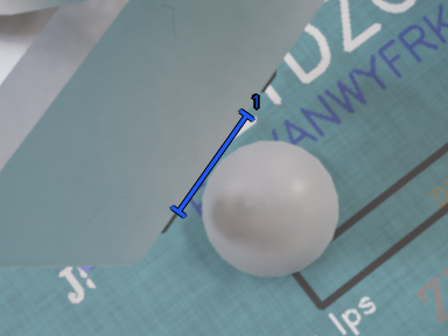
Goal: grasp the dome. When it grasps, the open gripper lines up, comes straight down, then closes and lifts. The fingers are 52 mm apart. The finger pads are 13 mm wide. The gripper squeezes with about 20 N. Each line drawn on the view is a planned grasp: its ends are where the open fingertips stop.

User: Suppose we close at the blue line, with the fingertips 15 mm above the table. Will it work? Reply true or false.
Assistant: false
